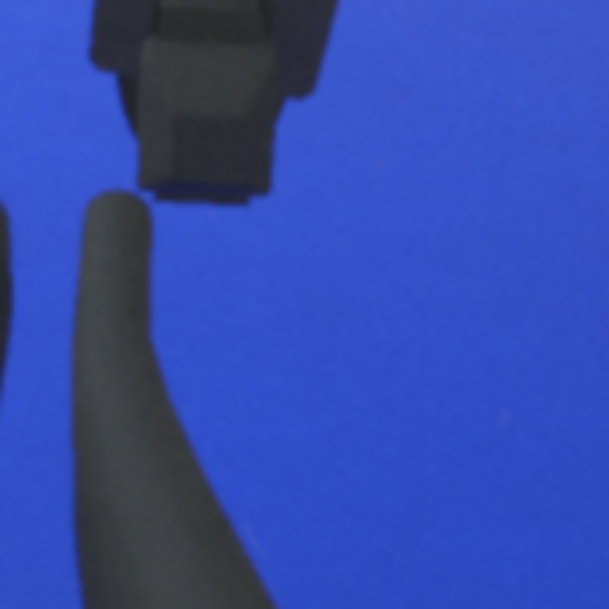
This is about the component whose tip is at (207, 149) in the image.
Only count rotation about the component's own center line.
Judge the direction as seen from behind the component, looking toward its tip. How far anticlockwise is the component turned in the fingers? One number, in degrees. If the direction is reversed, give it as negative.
-6
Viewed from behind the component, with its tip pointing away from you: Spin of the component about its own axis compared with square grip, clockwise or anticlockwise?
Clockwise
